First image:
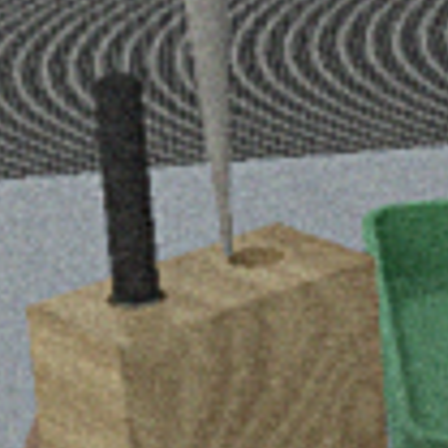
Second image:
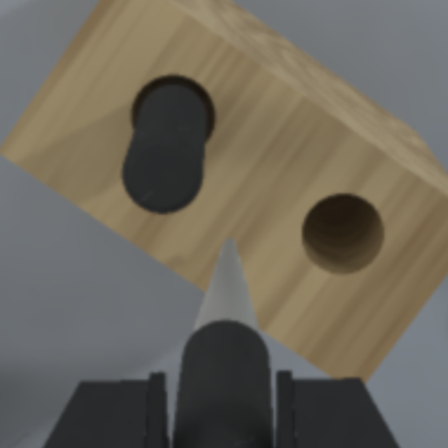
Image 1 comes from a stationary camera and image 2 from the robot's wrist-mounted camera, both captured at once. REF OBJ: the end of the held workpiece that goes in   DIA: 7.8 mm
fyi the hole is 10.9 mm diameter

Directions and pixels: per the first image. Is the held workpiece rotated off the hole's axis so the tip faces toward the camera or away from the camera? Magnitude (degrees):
away, 1°
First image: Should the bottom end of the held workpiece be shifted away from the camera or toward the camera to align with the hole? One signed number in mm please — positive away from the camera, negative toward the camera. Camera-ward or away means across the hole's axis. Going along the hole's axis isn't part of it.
+14.0
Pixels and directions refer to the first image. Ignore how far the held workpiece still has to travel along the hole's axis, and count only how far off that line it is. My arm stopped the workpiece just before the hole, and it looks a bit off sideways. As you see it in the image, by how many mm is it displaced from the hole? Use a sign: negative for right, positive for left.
+4.9 mm
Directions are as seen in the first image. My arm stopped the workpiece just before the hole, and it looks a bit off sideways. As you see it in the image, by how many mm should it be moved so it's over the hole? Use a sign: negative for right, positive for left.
-4.9 mm
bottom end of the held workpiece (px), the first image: (227, 253)
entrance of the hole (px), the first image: (255, 257)
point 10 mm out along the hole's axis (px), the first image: (251, 206)
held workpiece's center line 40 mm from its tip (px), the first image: (209, 38)
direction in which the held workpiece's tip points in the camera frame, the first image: [0.09, 0.92, 0.37]
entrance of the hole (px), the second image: (342, 234)
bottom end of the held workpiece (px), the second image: (229, 243)
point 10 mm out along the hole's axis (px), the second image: (348, 251)
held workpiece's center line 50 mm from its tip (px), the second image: (225, 360)
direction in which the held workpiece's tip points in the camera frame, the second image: [-0.01, -0.23, 0.97]
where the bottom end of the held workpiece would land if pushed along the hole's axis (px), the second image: (229, 232)
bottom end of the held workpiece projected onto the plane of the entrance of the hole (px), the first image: (230, 286)
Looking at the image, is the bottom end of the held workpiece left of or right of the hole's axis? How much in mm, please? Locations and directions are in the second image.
left, 14.8 mm
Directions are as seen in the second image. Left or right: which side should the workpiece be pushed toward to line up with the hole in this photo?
right
